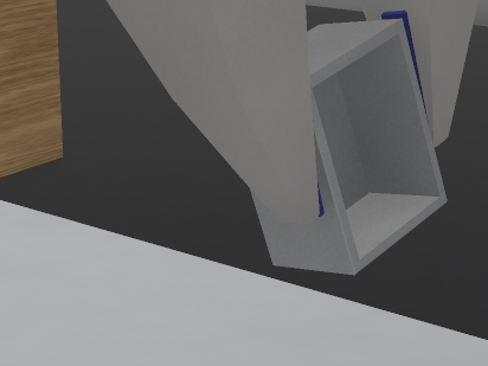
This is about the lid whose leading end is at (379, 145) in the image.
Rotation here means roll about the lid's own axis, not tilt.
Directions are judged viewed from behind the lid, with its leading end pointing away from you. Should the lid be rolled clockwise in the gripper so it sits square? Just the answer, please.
no
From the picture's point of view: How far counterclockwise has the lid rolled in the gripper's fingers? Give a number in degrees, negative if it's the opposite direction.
4
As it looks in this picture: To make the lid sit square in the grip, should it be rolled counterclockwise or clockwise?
clockwise
